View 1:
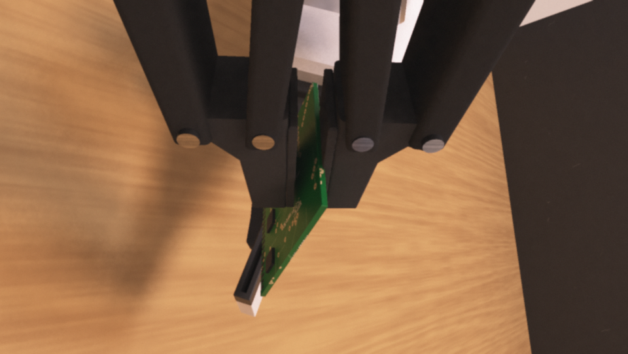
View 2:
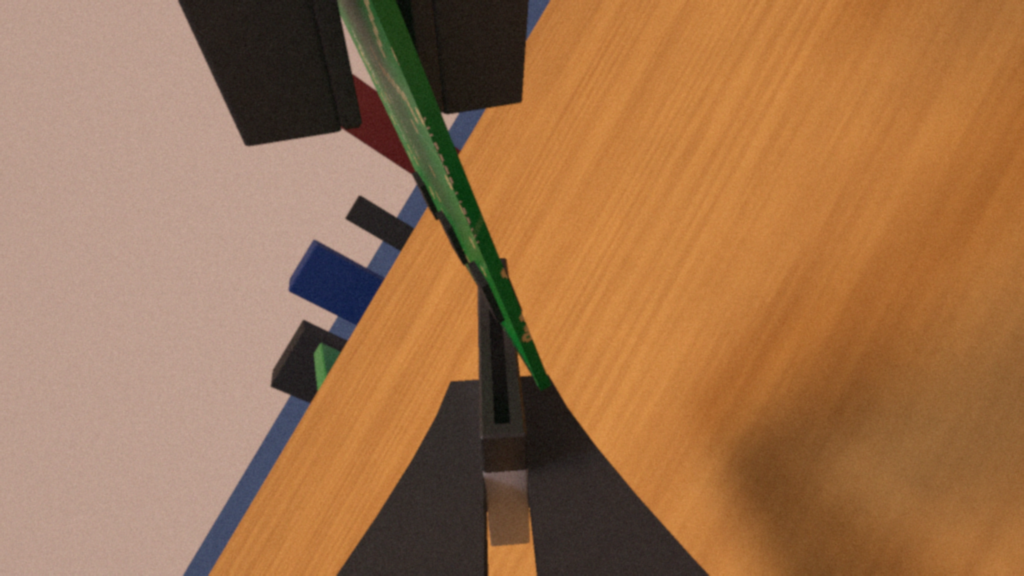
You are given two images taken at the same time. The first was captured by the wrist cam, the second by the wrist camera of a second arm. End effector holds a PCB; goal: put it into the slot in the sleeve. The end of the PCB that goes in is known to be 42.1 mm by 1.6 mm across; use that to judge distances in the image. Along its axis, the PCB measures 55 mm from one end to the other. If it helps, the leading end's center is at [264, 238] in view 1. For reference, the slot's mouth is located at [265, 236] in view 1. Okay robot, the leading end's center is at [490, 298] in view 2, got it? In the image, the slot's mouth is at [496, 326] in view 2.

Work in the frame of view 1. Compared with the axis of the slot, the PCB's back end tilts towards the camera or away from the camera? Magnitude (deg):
away, 3°
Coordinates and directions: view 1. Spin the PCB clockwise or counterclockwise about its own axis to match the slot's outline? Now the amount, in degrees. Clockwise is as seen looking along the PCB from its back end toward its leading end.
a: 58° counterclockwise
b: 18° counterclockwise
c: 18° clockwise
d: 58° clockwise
c
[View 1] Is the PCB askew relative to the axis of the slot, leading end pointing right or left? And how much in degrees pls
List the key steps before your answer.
Leading end at [264, 238]
50 mm back along its center line: [313, 148]
If it were straight, that would be at [253, 159]
The difference has a component of 61.9 px right
At about 3.93 px/mm, that's 61.9 / 3.93 = 15.8 mm
Its back end leans asin(15.8 / 50) = 18° that way, so its leading end points left
So: left, 18°
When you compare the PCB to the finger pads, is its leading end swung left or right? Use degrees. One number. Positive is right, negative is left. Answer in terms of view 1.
-16
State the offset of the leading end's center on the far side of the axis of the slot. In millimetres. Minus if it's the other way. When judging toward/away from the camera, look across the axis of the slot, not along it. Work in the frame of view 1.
-2.5
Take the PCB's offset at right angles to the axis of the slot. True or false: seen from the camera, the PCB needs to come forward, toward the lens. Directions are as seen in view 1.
False
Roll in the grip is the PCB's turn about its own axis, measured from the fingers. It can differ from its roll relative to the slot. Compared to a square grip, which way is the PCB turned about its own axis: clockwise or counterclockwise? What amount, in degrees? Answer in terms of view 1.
counterclockwise, 1°
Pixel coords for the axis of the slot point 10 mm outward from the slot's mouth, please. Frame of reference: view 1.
[264, 224]
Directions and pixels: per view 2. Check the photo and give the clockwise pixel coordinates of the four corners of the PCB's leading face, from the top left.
[447, 237], [454, 233], [551, 385], [540, 390]
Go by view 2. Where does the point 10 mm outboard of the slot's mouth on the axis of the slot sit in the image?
[492, 274]
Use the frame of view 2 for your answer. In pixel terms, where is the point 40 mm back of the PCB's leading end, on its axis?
[382, 61]
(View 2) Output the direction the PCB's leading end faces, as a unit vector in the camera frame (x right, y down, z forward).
[0.27, 0.68, 0.68]
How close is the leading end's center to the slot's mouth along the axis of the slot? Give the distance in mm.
4.0 mm
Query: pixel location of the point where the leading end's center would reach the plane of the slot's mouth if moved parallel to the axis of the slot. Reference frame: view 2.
[491, 317]
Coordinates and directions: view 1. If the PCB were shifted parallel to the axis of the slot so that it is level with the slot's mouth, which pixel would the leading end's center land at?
[264, 242]
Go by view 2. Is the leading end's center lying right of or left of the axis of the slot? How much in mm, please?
left, 0.7 mm
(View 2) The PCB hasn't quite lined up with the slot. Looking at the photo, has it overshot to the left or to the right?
It has overshot to the left.
